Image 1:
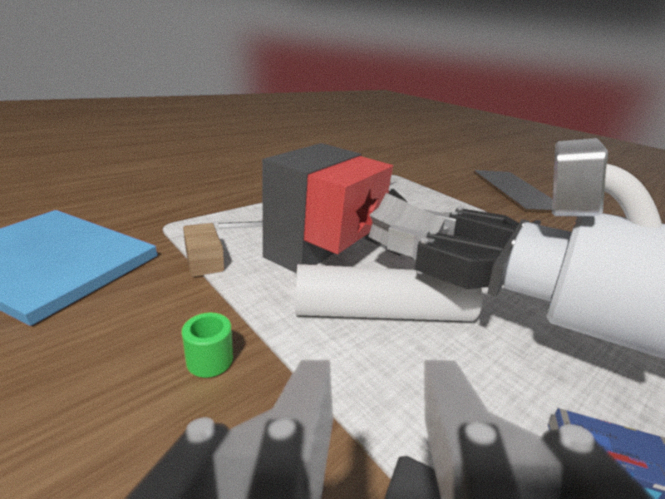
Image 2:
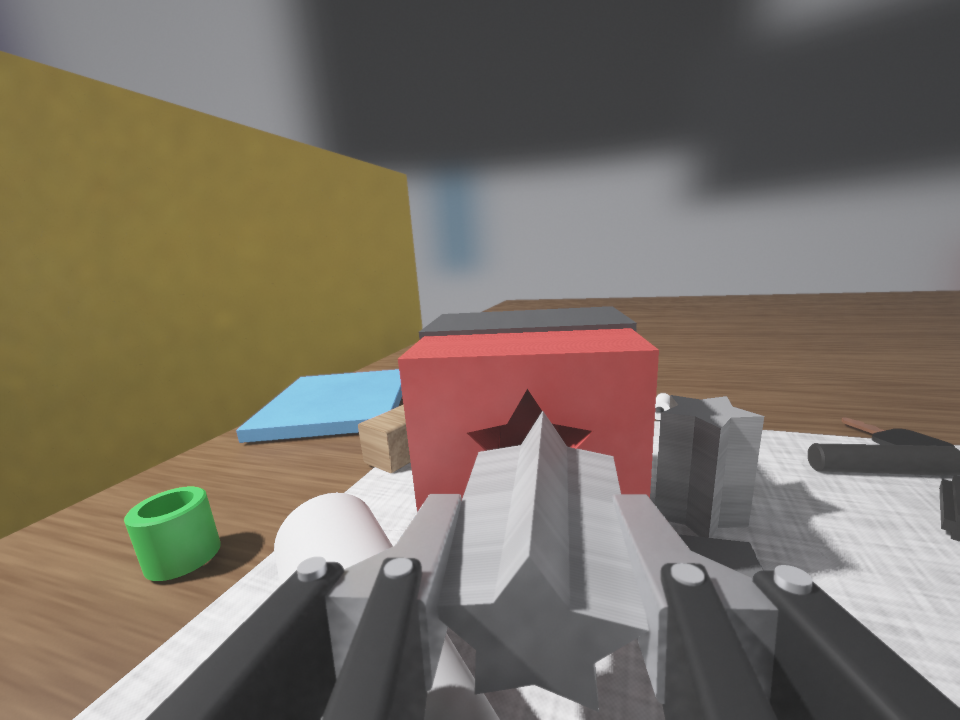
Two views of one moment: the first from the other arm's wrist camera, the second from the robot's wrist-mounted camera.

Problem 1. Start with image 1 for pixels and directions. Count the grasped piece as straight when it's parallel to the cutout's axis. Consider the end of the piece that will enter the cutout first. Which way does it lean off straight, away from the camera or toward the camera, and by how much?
Away from the camera, 2°
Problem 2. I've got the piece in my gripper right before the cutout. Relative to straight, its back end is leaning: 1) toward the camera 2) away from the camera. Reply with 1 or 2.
1
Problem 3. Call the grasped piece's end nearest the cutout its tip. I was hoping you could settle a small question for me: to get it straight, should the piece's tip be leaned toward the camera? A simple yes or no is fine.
Yes
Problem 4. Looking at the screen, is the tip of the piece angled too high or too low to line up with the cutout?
Too high
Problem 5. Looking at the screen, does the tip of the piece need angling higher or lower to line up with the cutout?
Lower
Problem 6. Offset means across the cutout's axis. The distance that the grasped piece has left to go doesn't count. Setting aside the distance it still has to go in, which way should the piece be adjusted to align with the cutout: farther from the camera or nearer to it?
Nearer
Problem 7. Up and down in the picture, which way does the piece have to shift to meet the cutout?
Down
